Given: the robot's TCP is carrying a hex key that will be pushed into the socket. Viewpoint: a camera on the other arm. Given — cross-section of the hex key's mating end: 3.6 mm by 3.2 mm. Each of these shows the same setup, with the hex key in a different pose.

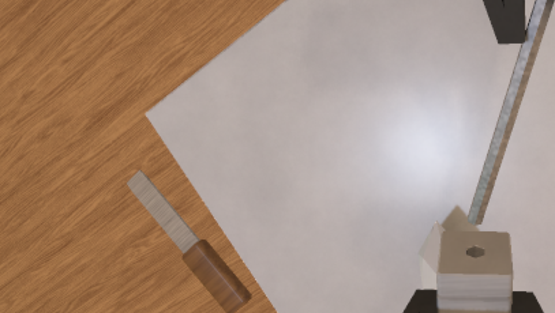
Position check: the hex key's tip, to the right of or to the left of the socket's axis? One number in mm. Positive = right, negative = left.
-0.4
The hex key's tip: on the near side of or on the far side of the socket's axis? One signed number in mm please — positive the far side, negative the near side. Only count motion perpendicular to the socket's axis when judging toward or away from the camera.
2.4

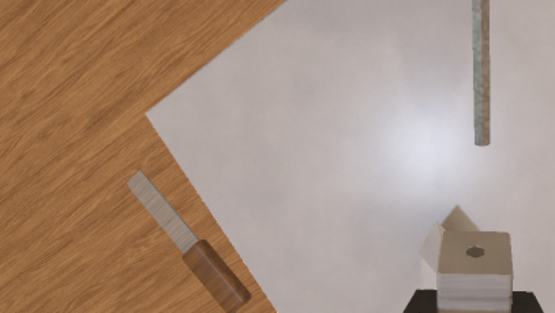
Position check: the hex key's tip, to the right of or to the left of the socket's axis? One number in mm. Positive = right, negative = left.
0.9
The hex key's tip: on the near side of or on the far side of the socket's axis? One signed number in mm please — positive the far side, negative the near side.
0.5

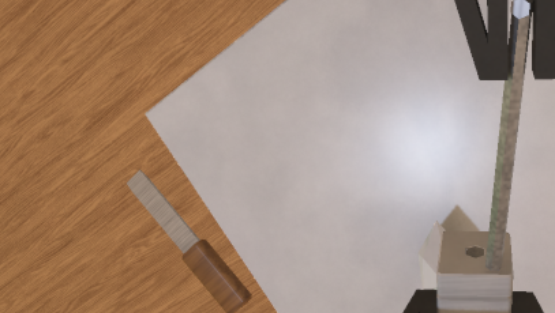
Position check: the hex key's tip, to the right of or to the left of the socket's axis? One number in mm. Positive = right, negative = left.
4.0
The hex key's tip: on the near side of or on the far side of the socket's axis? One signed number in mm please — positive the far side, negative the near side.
-5.6

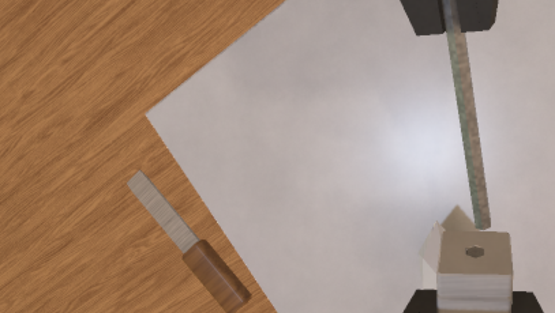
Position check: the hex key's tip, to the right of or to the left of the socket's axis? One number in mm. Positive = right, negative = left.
1.6
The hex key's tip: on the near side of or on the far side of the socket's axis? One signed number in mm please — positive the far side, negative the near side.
-1.9

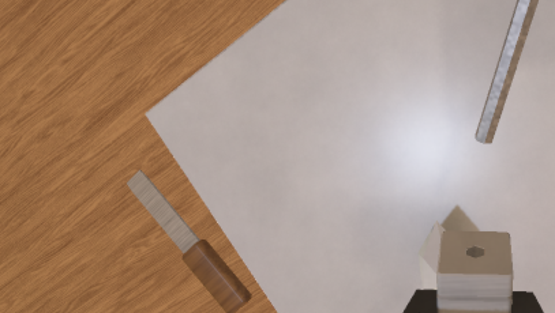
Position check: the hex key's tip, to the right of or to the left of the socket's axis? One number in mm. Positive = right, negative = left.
1.0
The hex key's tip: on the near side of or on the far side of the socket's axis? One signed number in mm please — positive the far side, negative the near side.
-6.1

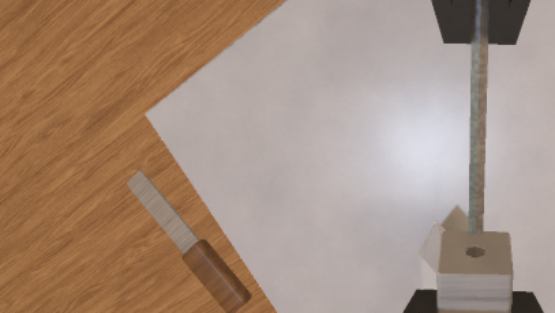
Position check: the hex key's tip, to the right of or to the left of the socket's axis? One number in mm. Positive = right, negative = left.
0.0
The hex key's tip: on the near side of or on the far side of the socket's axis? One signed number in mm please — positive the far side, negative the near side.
0.0
